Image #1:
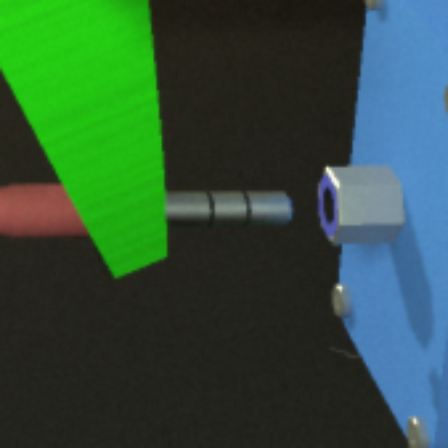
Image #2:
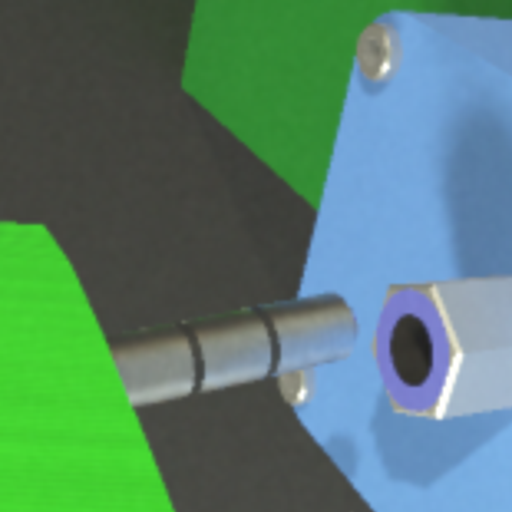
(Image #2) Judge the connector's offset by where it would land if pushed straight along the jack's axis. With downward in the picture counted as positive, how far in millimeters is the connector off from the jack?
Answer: -3.2 mm

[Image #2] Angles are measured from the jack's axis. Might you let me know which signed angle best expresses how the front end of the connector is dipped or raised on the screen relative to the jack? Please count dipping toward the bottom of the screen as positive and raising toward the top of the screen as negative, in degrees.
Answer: -6°

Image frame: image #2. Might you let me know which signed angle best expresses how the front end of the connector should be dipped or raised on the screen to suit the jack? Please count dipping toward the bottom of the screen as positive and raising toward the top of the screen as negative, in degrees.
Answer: +6°

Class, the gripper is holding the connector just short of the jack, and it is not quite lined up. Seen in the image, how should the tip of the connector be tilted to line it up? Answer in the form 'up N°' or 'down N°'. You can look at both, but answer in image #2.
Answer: down 6°
